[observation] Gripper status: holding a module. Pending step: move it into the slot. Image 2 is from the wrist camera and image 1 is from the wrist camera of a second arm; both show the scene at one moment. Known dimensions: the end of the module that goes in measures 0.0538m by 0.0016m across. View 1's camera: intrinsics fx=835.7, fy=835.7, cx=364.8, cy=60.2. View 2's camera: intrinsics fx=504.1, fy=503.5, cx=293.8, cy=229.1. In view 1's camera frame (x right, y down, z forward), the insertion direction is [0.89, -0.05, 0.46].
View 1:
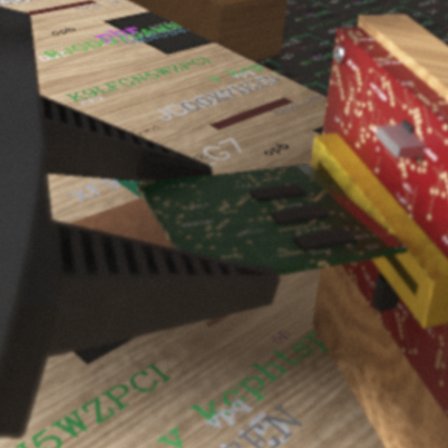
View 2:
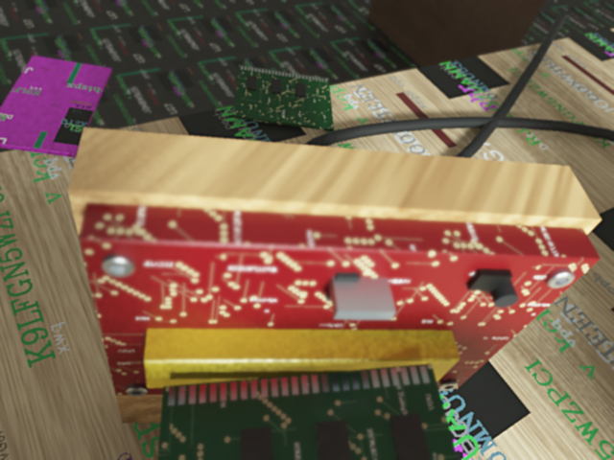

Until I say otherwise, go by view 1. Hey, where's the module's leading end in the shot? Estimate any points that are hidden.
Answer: (352, 203)
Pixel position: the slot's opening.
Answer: (362, 221)
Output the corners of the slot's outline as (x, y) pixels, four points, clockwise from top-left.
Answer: (318, 158), (418, 284), (415, 297), (316, 169)
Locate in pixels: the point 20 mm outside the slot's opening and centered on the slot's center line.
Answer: (287, 232)
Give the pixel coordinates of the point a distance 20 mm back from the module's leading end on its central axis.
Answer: (277, 214)
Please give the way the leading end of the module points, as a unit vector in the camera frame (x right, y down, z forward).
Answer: [0.89, -0.05, 0.46]
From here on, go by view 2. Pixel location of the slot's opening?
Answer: (306, 374)
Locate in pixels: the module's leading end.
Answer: (299, 375)
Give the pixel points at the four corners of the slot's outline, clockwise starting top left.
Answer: (169, 372), (431, 369), (425, 375), (170, 379)
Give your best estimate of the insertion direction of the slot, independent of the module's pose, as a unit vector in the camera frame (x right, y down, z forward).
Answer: [-0.09, -0.78, 0.62]
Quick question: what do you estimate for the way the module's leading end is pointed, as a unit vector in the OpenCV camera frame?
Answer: [-0.09, -0.78, 0.62]
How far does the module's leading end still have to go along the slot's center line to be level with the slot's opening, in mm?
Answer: 2 mm
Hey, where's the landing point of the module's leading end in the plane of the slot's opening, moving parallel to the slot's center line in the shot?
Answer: (298, 366)
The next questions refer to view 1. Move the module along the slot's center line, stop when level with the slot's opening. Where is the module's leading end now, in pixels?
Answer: (360, 202)
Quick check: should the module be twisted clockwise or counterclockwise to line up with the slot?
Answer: clockwise
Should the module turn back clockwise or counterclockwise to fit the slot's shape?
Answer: clockwise
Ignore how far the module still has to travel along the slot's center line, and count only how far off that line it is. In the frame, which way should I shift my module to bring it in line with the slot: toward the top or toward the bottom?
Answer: bottom
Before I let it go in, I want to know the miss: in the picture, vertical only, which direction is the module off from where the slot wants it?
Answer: Up
